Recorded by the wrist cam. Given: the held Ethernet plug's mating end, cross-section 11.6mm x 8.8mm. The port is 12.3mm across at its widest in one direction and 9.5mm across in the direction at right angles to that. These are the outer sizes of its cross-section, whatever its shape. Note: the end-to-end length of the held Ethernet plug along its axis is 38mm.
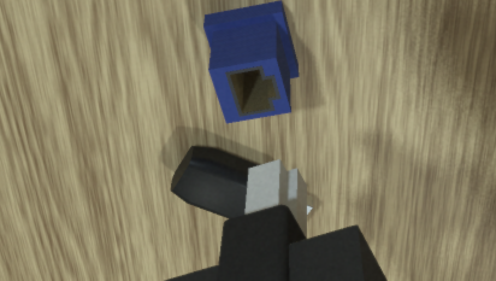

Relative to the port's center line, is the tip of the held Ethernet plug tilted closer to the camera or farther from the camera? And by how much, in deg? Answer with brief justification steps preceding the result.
Tip at (276, 183)
20 mm back along its center line: (272, 265)
If it were straight, that would be at (276, 267)
The difference has a component of 1.5 px closer to the camera
At about 3.83 px/mm, that's 1.5 / 3.83 = 0.4 mm
Its rear end leans asin(0.4 / 20) = 1° that way, so its tip points farther from the camera
Answer: 1° farther
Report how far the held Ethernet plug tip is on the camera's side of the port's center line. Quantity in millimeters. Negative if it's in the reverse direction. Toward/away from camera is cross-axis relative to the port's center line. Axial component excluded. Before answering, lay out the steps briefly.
Tip at (276, 183), port at (250, 91)
Gap along the axis ≈ 37.1 mm
Pushed straight in, it lands at (275, 68)
Its miss has a component of 23.6 px closer to the camera
Scale that way ≈ 3.32 px/mm
Offset = 23.6 / 3.32 = 7.1 mm
Answer: 7.1
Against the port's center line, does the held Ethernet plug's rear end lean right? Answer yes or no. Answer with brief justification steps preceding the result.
Tip at (276, 183)
20 mm back along its center line: (272, 265)
If it were straight, that would be at (276, 267)
The difference has a component of 4.0 px left
At about 5.72 px/mm, that's 4.0 / 5.72 = 0.7 mm
Its rear end leans asin(0.7 / 20) = 2° that way, so its tip points right
Answer: No
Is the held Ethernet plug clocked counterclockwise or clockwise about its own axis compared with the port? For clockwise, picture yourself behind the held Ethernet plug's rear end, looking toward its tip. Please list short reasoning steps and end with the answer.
Across its tip, its midline runs from (255, 189) to (297, 177)
Matched to the port, that would run from (254, 186) to (298, 180)
So it's rolled about 11° counterclockwise
Answer: Counterclockwise
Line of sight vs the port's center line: 39°
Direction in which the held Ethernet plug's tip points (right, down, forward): [0.03, -0.51, 0.86]
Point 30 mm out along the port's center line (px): (246, 182)
